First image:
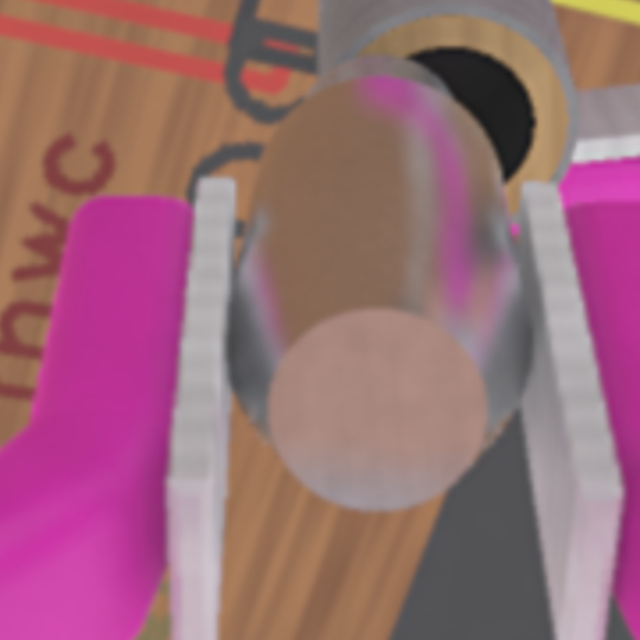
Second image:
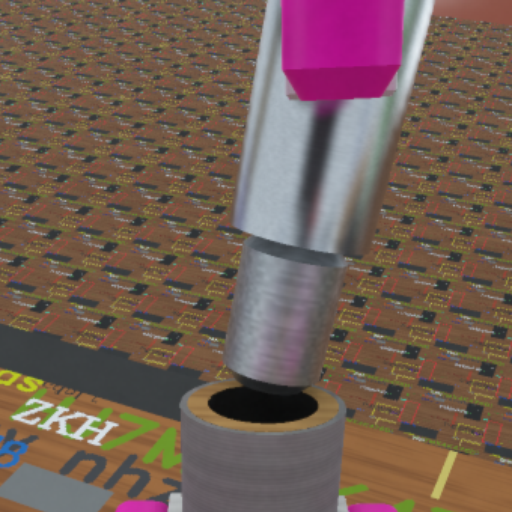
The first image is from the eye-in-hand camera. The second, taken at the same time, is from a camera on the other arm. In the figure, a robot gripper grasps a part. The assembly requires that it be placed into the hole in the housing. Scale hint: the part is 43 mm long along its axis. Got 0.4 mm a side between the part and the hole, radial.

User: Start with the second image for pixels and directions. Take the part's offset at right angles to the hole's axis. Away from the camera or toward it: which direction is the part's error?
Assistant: Away from the camera.
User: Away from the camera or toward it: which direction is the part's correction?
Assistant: Toward the camera.
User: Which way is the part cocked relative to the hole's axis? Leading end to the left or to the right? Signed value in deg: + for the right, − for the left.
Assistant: -9.8
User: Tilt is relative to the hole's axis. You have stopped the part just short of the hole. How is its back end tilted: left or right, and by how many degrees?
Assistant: Right, 9.8°
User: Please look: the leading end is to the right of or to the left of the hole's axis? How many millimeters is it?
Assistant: 0.4 mm right
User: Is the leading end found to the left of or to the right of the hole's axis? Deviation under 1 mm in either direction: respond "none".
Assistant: none
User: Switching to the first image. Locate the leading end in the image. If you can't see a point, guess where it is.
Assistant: (378, 129)
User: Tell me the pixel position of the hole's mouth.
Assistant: (447, 127)
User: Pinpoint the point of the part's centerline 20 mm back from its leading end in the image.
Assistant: (377, 233)
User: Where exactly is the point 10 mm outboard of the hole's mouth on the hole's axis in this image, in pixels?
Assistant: (457, 202)
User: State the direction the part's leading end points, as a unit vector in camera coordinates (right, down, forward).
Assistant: [0.05, -0.33, 0.94]
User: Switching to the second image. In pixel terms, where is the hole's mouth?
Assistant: (263, 403)
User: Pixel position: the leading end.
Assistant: (267, 382)
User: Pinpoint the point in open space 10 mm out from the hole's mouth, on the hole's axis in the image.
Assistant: (266, 296)
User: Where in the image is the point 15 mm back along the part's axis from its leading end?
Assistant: (302, 224)
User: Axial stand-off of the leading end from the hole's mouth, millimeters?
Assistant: 0.7 mm
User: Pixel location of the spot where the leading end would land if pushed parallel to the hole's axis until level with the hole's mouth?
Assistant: (267, 389)
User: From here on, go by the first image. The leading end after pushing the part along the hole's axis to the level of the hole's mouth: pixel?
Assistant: (378, 124)
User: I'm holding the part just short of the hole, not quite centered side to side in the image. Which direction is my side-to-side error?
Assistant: Leftward.
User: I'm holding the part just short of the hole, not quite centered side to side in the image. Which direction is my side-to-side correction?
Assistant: Rightward.
